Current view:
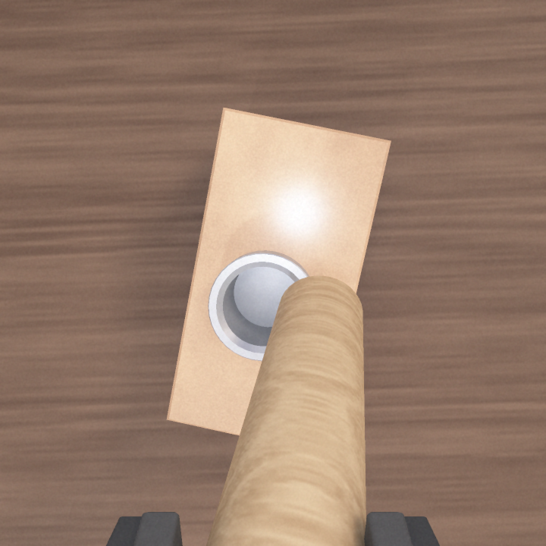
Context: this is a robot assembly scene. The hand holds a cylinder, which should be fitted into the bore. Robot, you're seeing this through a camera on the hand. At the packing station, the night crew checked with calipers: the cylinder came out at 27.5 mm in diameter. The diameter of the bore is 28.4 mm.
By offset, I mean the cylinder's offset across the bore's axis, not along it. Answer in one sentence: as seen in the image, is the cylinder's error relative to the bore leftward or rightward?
Its error is rightward.

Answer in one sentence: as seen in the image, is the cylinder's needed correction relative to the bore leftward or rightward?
Its needed correction is leftward.

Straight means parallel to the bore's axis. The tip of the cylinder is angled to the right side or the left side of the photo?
It is angled to the right side.

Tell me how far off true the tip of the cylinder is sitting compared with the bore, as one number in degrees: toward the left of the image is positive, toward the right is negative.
-6°

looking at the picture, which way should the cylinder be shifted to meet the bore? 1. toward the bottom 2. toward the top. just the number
1

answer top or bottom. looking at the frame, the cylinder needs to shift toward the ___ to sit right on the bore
bottom

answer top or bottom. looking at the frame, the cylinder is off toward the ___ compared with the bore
top

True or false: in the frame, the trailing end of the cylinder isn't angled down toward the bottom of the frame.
False

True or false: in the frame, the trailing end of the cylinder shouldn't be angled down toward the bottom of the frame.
True

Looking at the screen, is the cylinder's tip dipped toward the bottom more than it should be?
No
